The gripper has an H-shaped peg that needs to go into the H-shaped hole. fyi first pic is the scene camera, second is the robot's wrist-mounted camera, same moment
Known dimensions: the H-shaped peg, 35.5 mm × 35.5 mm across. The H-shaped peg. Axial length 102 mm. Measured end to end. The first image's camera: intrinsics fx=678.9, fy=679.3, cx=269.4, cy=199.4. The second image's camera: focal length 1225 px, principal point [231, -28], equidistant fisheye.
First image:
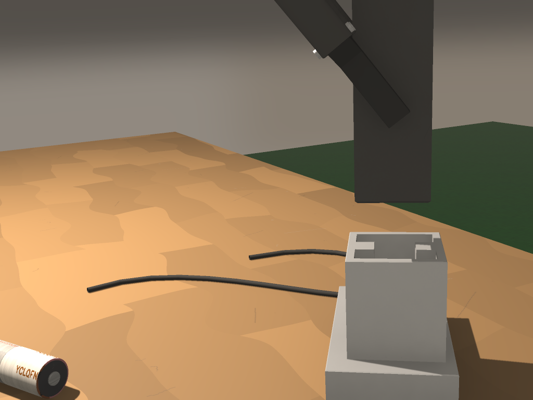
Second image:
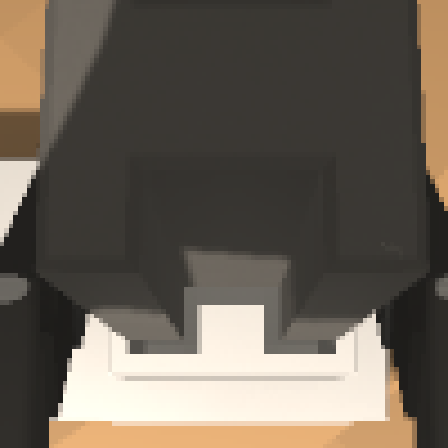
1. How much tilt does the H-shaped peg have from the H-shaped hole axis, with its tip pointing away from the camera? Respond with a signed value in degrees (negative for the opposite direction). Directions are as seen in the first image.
0
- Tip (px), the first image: [391, 194]
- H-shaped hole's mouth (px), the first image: [394, 245]
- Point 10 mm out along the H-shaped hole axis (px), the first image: [394, 226]
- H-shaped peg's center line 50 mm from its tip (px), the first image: [392, 93]
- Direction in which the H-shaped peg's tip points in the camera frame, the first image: [0.04, 0.97, 0.25]
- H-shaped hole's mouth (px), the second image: [231, 252]
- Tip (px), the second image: [231, 239]
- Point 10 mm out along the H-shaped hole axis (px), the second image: [231, 245]
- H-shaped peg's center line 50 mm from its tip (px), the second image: [231, 185]
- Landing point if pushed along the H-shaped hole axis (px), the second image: [231, 259]
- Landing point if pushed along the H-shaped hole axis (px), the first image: [392, 245]
